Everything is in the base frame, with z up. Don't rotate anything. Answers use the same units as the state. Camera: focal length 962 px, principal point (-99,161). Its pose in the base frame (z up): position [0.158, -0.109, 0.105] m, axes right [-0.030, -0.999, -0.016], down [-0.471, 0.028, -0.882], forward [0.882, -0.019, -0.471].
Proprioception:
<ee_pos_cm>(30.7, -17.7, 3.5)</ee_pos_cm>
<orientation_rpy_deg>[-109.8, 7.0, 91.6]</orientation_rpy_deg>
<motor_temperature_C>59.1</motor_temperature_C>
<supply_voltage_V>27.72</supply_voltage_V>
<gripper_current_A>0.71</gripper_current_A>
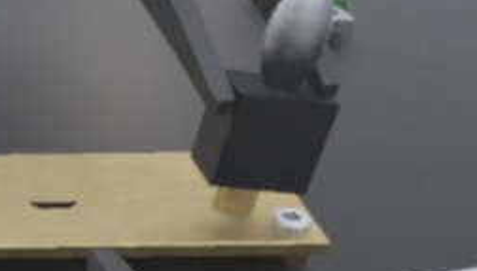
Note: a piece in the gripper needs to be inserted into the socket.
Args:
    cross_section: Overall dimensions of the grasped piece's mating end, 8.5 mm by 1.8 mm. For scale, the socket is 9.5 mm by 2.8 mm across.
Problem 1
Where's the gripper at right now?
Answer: (30.7, -17.7, 3.5)
